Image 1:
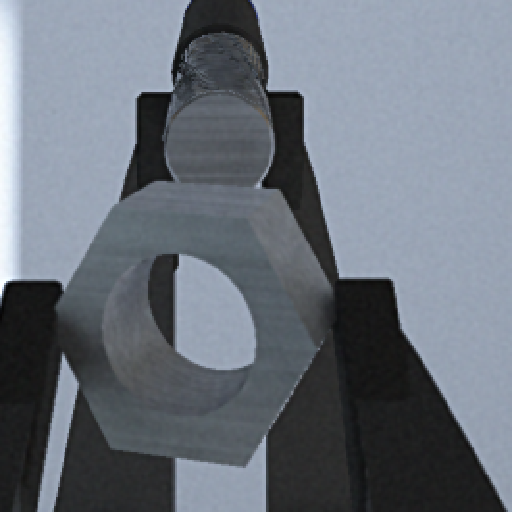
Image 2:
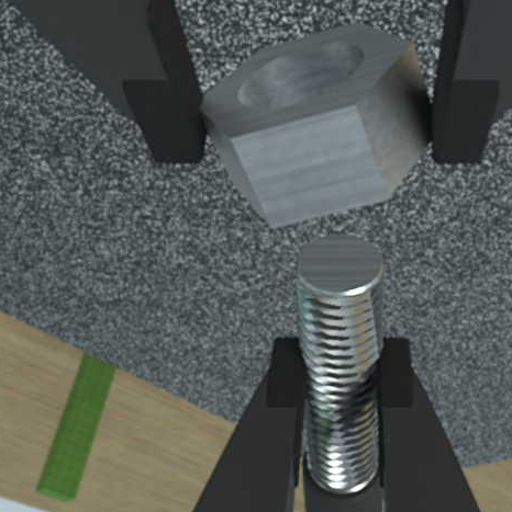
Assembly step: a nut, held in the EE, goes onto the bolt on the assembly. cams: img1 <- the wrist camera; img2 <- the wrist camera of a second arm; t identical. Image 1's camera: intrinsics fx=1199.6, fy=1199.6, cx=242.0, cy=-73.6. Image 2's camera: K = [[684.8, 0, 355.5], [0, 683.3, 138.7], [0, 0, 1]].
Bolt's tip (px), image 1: [219, 146]
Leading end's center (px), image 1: [216, 295]
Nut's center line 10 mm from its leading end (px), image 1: [188, 323]
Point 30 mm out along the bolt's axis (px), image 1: [218, 208]
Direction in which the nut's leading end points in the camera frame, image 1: [0.28, 0.00, 0.96]
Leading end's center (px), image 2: [333, 159]
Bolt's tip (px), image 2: [339, 261]
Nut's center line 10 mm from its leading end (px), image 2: [309, 97]
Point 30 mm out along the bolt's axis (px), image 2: [337, 112]
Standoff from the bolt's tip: 28.7 mm
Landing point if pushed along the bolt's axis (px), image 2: [337, 307]
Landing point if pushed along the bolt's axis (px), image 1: [217, 221]
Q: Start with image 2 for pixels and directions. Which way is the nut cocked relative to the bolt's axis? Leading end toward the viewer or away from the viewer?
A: Toward
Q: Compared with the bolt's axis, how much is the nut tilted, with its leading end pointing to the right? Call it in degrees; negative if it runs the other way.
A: 17
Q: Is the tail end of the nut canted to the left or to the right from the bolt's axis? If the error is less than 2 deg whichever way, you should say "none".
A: Left
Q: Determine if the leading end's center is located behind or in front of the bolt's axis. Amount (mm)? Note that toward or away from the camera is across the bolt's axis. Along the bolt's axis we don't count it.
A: 10.5 mm in front
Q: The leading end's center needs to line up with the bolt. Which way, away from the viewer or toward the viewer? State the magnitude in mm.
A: 10.5 mm away
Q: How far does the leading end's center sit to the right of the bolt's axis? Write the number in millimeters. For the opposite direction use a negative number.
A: -0.6
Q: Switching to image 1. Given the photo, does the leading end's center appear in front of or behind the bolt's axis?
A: Behind
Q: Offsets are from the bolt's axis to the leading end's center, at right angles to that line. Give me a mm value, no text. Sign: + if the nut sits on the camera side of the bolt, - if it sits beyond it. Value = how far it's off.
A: -10.5
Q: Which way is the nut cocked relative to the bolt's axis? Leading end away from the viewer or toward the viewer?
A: Away
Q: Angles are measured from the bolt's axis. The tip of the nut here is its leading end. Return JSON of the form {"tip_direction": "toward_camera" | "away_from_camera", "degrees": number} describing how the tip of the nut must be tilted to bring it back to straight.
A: {"tip_direction": "toward_camera", "degrees": 2}
